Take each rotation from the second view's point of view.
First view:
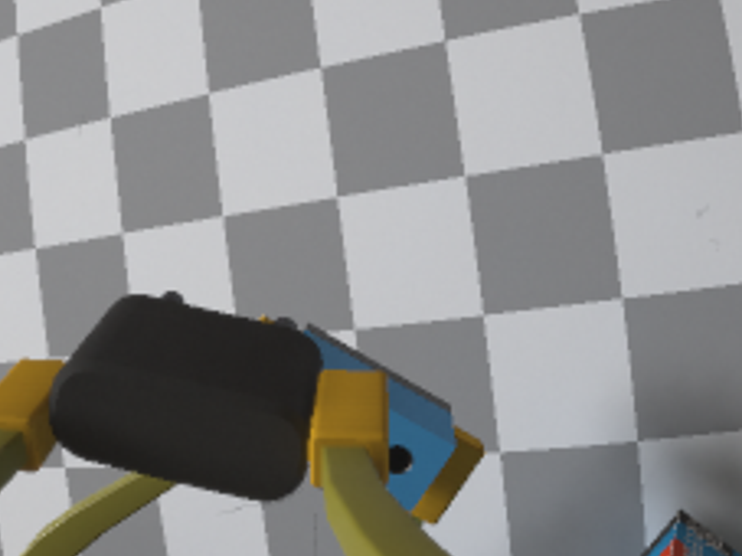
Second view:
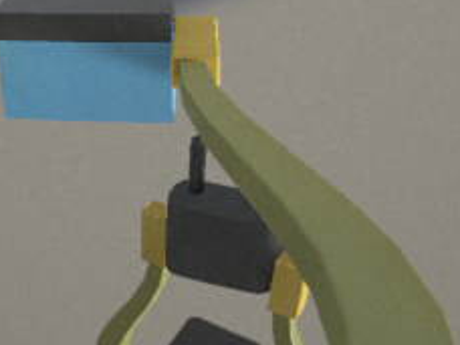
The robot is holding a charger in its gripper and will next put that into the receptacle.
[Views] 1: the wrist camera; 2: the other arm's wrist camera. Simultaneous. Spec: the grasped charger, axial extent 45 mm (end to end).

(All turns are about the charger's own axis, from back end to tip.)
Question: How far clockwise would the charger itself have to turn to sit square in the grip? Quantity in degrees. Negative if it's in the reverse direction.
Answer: 12
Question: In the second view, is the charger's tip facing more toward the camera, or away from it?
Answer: toward
